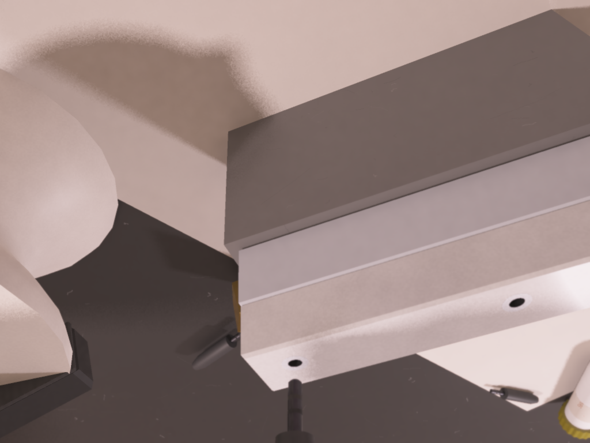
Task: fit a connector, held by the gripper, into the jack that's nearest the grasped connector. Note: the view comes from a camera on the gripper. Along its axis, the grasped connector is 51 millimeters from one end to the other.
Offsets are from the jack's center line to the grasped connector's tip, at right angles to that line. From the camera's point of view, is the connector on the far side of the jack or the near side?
The near side
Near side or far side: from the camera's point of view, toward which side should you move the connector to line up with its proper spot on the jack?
Far side
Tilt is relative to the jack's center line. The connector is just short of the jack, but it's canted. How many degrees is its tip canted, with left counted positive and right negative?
-5°
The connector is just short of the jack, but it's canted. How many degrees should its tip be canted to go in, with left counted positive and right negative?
+5°
